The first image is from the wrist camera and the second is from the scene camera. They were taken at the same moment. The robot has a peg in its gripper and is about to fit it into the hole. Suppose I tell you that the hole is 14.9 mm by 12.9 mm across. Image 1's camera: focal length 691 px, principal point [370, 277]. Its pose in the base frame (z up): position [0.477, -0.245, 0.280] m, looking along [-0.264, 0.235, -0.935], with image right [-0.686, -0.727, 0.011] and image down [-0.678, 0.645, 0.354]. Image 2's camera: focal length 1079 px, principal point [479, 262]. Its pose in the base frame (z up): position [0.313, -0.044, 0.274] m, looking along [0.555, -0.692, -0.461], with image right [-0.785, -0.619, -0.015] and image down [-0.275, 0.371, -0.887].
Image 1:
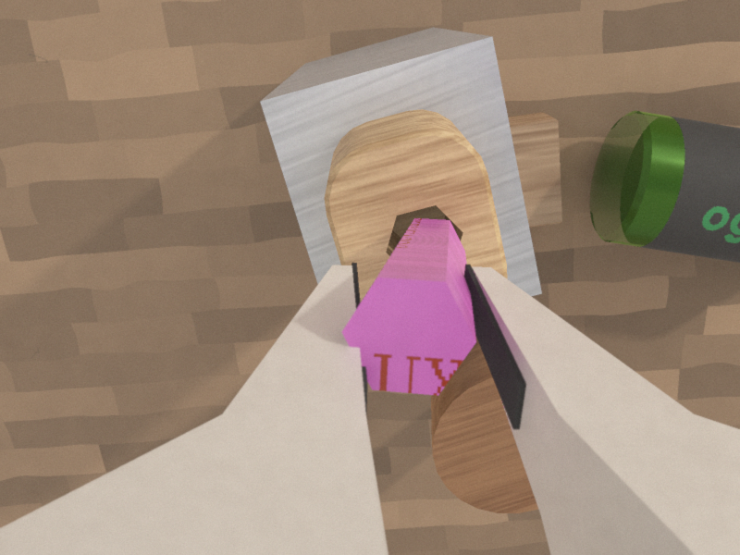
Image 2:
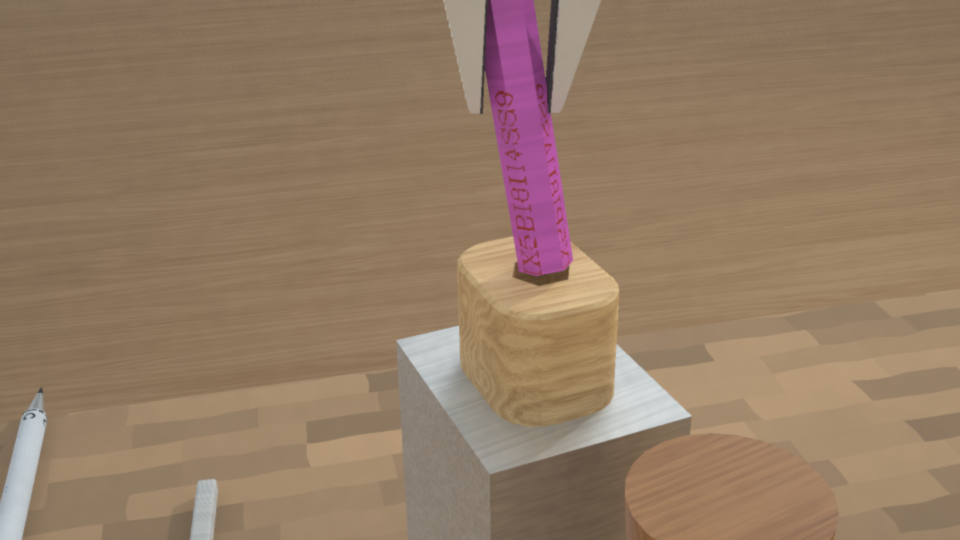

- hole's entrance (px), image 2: [541, 270]
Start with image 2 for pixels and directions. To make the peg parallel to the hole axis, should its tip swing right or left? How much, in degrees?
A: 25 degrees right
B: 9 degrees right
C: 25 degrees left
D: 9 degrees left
D
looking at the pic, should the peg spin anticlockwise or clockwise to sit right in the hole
anticlockwise
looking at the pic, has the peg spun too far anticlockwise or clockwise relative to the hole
clockwise
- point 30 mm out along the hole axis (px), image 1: [441, 305]
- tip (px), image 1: [430, 249]
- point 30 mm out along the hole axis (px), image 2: [542, 150]
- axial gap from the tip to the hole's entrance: 1.6 mm
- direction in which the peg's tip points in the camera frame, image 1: [0.12, -0.17, 0.98]
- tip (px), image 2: [546, 265]
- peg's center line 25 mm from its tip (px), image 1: [424, 270]
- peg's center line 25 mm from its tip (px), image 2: [529, 161]
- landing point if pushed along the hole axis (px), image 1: [429, 246]
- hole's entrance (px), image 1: [424, 242]
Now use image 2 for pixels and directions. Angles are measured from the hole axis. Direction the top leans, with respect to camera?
Away from the camera.
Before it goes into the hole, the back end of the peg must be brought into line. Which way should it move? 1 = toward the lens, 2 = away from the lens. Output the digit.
1
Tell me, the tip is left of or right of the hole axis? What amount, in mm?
1.1 mm right
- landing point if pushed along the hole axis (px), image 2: [546, 271]
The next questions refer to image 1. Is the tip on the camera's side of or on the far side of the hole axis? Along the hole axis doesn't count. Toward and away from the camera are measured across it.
far side
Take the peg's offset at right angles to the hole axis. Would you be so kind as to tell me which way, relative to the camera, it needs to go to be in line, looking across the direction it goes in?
Toward the camera
